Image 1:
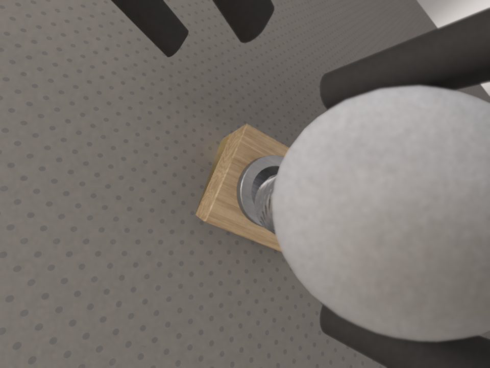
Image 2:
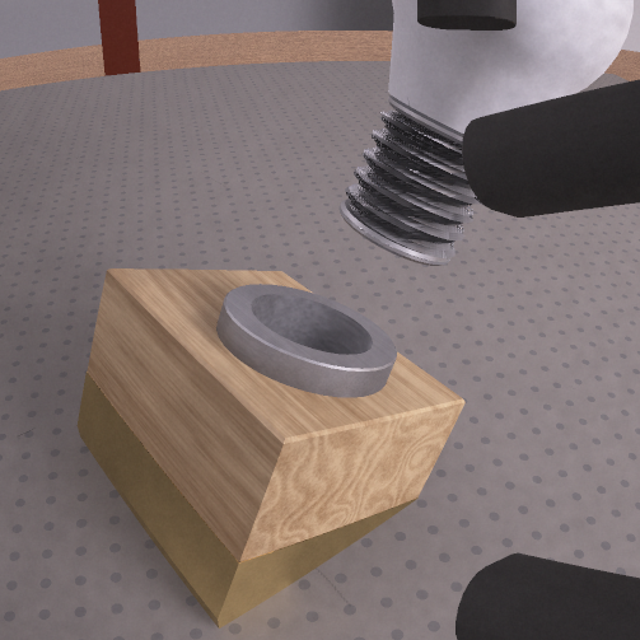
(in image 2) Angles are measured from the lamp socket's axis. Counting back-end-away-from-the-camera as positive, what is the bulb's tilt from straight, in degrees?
-5.6 degrees

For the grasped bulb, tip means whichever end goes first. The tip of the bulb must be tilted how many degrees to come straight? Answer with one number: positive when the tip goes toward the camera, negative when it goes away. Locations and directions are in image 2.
+5.6°

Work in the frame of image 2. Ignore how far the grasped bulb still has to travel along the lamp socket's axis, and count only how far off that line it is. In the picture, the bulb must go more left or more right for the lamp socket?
More left

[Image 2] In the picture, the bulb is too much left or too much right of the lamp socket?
Too much right

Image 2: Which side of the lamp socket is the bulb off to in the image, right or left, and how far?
Right, 9.7 mm

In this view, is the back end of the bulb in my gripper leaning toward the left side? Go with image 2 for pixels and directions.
No

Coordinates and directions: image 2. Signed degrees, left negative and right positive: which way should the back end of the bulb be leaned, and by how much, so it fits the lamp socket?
-5.7°
